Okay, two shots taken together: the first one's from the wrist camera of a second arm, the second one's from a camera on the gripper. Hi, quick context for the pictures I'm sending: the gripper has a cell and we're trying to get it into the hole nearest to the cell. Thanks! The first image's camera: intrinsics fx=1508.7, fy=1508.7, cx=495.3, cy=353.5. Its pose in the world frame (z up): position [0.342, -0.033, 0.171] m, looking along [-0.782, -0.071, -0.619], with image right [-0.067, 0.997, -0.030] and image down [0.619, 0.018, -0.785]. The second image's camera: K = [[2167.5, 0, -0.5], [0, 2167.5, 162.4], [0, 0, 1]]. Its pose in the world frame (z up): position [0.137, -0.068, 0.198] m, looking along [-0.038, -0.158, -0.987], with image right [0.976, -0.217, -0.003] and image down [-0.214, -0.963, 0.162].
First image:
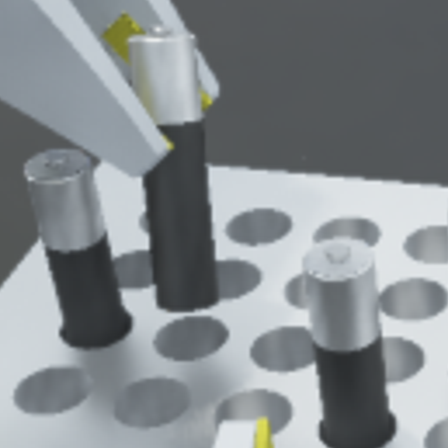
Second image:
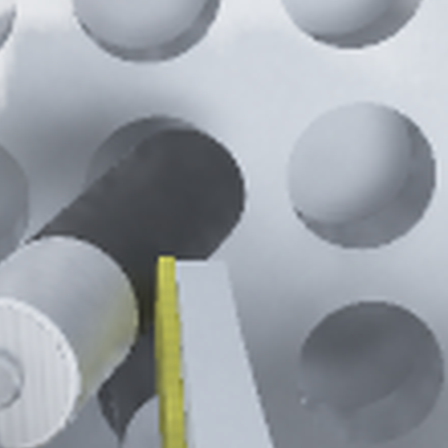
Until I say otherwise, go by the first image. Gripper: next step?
Tilt the cell's tail end 5.0° left and 20.4° to the near side, pivoting on its tip. Shift the cell 0.0021 m to the far side. Then push it straight in.
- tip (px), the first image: (188, 305)
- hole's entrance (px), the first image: (191, 337)
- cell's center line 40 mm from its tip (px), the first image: (163, 61)
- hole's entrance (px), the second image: (158, 190)
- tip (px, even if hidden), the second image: (184, 188)
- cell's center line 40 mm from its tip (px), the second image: (19, 355)
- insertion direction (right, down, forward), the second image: [0.00, -0.16, 0.99]
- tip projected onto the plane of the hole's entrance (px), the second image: (176, 171)
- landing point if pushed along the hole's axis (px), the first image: (196, 344)

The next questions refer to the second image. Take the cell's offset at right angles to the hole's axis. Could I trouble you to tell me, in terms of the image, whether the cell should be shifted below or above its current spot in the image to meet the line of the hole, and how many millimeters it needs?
Below, 1.6 mm

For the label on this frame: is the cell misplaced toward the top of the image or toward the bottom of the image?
Top

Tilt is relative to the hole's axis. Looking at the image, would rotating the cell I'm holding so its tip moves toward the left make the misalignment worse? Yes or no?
No

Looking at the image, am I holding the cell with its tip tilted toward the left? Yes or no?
No
